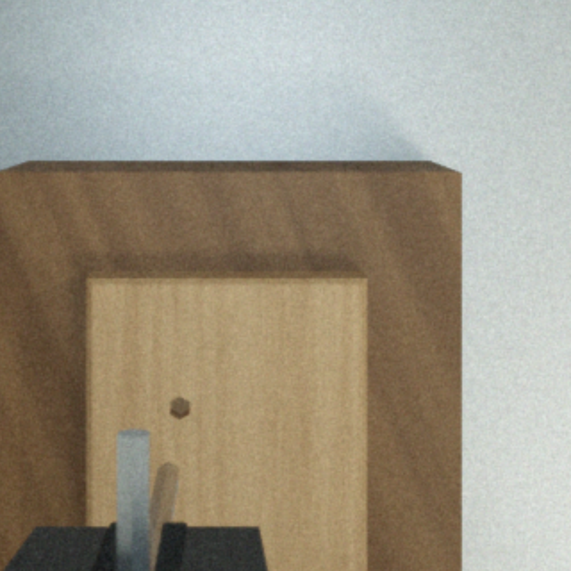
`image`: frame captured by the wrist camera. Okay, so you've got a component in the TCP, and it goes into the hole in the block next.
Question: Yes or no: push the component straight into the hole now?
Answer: Yes. It's lined up and straight, so push it straight in.
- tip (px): (168, 473)
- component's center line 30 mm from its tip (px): (152, 556)
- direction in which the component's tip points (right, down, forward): [0.00, 0.00, 1.00]
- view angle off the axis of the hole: 13.7°
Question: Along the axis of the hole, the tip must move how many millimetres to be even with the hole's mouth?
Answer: Unclear from nearly end-on: roughly 29 to 51 mm. A look from the side would help.
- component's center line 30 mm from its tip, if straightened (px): (152, 557)
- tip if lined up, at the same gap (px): (165, 477)
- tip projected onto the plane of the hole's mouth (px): (181, 404)
